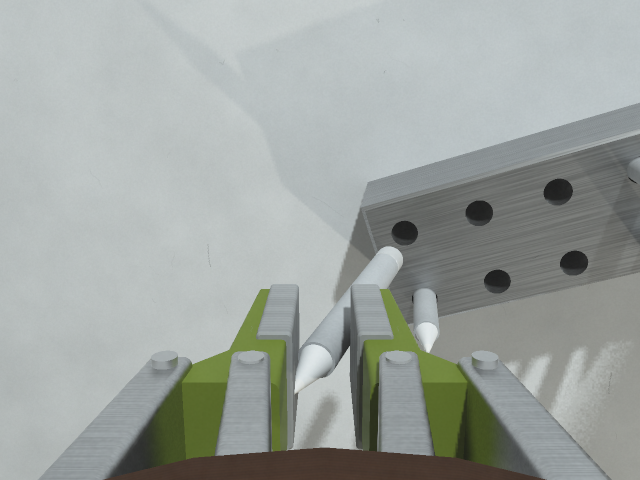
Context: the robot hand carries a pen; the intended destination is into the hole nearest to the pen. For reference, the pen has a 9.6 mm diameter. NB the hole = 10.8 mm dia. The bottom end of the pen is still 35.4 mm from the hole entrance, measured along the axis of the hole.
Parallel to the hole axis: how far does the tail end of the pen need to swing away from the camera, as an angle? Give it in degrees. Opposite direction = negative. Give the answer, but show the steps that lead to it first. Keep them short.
Leading end at (390, 258)
50 mm back along its center line: (347, 317)
If it were straight, that would be at (384, 323)
The difference has a component of 1.6 px towards the camera
At about 3.26 px/mm, that's 1.6 / 3.26 = 0.5 mm
Its tail end leans asin(0.5 / 50) = 1° that way, so its leading end points away from the camera
Answer: 1
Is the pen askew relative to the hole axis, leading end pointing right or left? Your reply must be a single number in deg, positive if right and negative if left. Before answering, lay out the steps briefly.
Leading end at (390, 258)
50 mm back along its center line: (347, 317)
If it were straight, that would be at (384, 323)
The difference has a component of 38.0 px left
At about 3.64 px/mm, that's 38.0 / 3.64 = 10.4 mm
Its tail end leans asin(10.4 / 50) = 12° that way, so its leading end points right
Answer: 12
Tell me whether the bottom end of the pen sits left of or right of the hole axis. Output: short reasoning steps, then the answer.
Leading end at (390, 258), hole at (404, 233)
Gap along the axis ≈ 35.4 mm
Pushed straight in, it lands at (393, 227)
Its miss has a component of 11.9 px left
Scale that way ≈ 2.46 px/mm
Offset = 11.9 / 2.46 = 4.8 mm
Answer: left
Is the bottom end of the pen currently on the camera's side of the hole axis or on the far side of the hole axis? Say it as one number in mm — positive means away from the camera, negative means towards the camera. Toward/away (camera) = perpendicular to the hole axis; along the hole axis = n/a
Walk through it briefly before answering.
Leading end at (390, 258), hole at (404, 233)
Gap along the axis ≈ 35.4 mm
Pushed straight in, it lands at (393, 227)
Its miss has a component of 5.2 px towards the camera
Scale that way ≈ 2.32 px/mm
Offset = 5.2 / 2.32 = 2.2 mm
Answer: -2.2
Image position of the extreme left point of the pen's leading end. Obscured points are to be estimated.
(379, 257)
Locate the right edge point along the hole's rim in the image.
(417, 233)
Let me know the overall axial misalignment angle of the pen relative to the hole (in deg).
12°
